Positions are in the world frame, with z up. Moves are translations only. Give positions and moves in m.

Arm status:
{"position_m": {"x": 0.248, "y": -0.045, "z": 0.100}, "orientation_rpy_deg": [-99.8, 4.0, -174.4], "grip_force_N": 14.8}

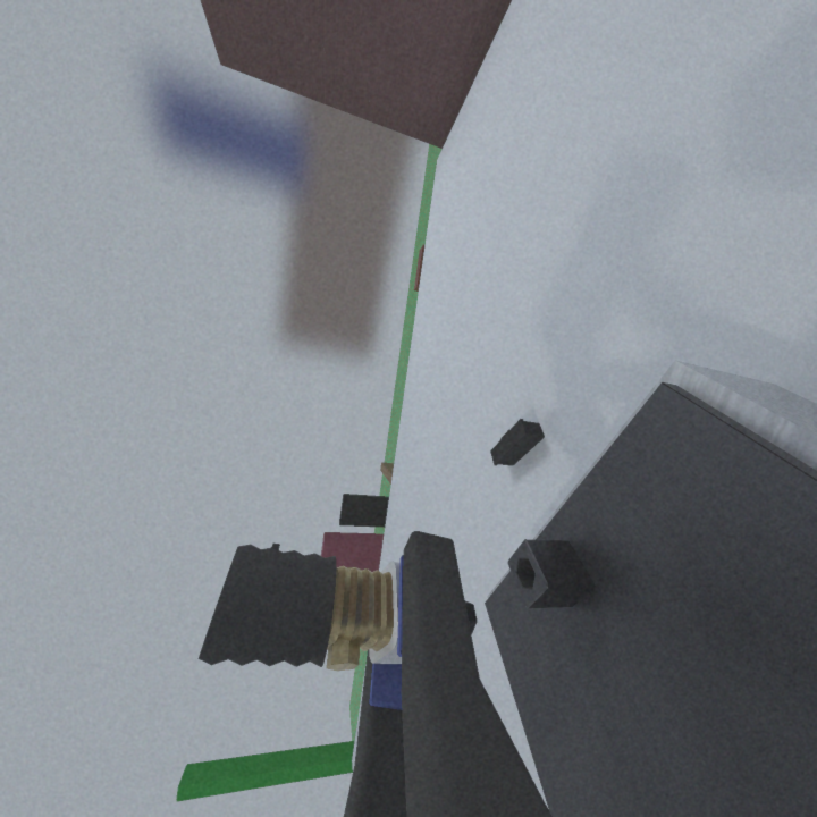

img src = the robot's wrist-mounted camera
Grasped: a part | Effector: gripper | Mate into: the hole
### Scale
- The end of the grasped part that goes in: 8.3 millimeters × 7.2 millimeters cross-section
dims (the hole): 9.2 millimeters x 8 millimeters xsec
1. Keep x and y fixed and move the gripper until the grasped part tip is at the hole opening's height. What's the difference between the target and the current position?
{"x": 0.000, "y": 0.000, "z": -0.020}

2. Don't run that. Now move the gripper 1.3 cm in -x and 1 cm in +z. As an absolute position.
{"x": 0.235, "y": -0.045, "z": 0.110}
